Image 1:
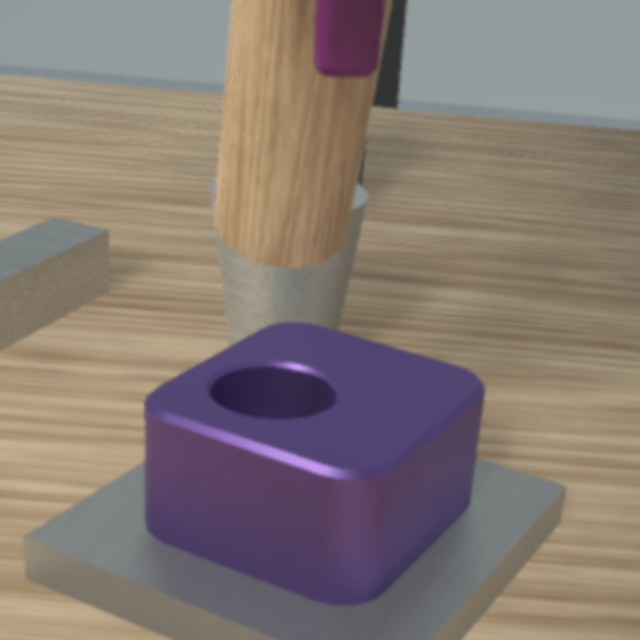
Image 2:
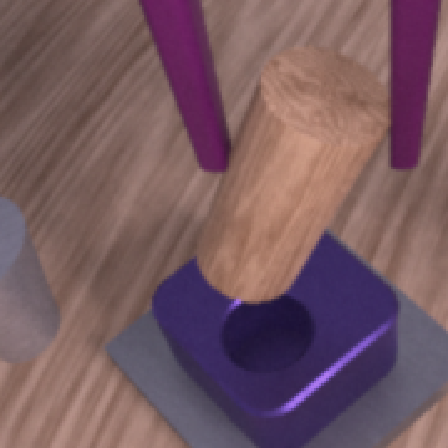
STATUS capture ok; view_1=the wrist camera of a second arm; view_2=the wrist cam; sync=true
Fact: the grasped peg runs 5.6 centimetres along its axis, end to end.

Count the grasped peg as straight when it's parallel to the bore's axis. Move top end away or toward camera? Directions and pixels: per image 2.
away
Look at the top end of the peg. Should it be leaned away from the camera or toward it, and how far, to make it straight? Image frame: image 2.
Away from the camera, 9 degrees
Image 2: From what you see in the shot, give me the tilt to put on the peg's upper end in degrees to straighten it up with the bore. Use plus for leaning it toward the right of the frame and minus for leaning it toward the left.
-21°
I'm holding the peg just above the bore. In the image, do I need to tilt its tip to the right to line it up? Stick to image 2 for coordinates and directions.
Yes
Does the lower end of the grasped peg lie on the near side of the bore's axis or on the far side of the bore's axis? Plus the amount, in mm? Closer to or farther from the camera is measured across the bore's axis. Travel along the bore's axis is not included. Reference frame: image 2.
Near side, 0.1 mm
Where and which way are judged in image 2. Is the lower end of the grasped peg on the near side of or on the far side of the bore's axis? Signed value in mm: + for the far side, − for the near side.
-0.1
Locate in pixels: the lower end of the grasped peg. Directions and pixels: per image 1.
(281, 221)
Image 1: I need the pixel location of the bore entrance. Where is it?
(273, 389)
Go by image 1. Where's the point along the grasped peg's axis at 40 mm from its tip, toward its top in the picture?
(307, 29)
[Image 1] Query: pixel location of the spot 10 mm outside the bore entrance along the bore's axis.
(275, 342)
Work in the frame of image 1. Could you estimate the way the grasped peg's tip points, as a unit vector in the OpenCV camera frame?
[-0.16, 0.61, 0.77]
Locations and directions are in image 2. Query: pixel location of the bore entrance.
(266, 329)
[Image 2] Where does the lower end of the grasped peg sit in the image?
(247, 256)
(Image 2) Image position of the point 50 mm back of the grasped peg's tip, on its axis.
(316, 116)
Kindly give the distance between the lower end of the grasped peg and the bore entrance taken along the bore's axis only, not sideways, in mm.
34.1 mm
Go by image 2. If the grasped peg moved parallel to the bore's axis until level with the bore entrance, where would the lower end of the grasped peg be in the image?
(266, 329)
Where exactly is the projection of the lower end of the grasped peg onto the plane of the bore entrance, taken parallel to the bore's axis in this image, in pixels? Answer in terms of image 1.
(273, 389)
